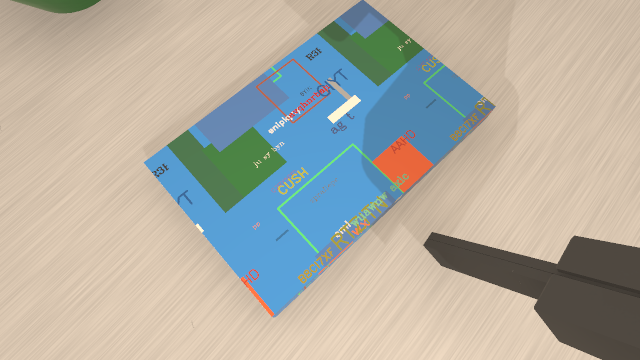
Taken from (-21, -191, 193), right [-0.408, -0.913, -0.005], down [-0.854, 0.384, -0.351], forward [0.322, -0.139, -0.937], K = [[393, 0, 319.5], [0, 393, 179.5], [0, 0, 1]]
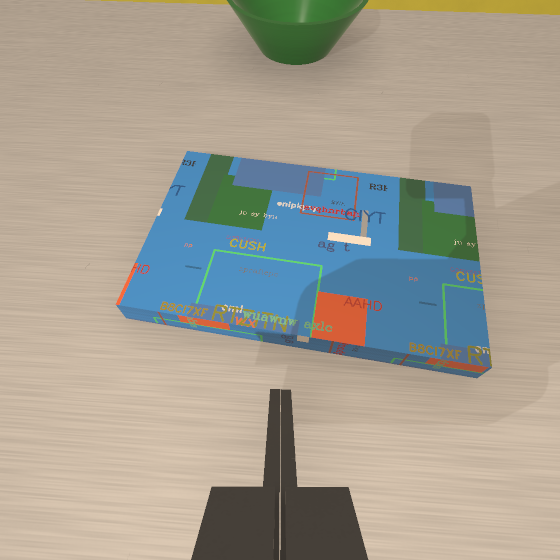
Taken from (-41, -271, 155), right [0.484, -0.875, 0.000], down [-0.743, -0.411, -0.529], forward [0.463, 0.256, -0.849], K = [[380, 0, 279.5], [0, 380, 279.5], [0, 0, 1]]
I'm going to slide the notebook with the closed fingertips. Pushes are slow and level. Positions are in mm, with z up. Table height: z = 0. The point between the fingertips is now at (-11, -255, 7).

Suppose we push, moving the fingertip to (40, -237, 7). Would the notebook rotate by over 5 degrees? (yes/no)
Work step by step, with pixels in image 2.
The push goes from (280, 410) to (301, 287).
In image 2, it goes mostly up.
The center of mass is at (310, 247).
The push's line passes through the center of mass.
Pushing up, through the center of mass, slides it with almost no turn.
Answer: no

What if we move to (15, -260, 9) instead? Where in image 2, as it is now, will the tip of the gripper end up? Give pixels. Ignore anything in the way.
(325, 356)

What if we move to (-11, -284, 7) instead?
(353, 450)

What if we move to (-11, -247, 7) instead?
(263, 400)

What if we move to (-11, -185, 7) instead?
(136, 328)
